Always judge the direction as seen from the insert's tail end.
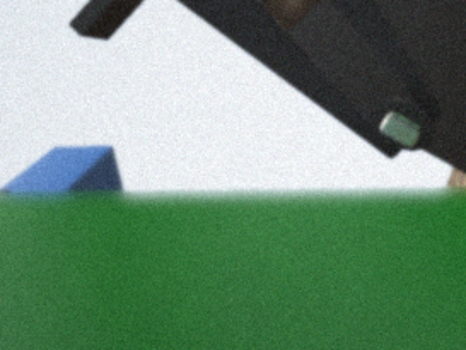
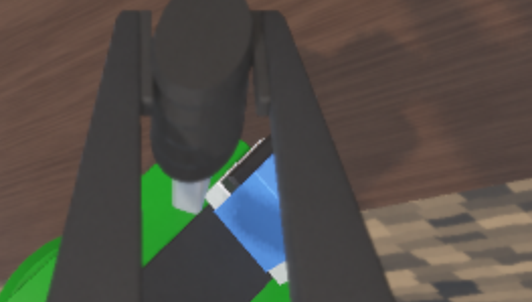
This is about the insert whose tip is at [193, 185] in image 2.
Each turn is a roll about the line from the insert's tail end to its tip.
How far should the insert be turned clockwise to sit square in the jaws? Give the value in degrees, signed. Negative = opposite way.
-18.6
